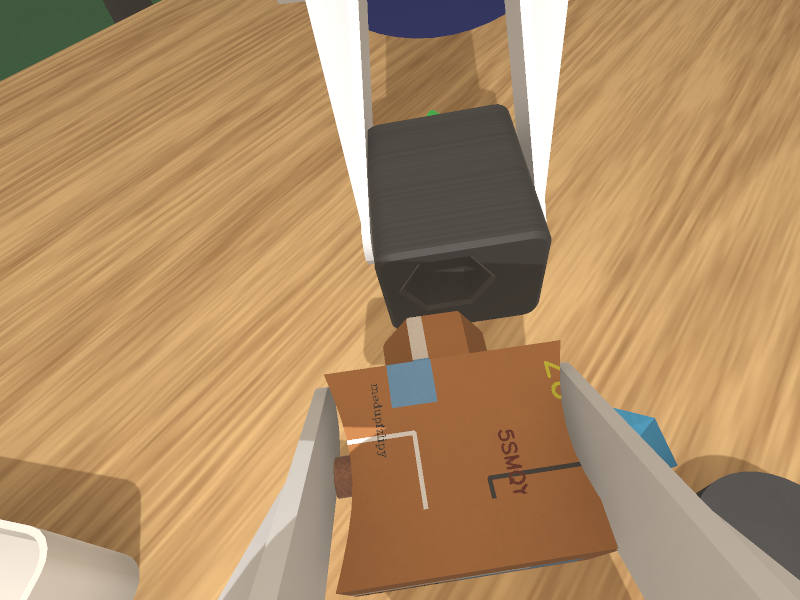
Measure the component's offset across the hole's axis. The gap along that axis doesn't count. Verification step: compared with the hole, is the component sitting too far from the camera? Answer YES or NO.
NO

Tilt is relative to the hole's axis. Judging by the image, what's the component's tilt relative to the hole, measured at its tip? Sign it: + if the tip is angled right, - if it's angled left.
-2°

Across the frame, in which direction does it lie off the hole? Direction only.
left

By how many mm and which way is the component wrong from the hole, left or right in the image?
5.3 mm left

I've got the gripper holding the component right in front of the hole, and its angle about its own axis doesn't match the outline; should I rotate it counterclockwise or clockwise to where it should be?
Rotate it 5° counterclockwise.
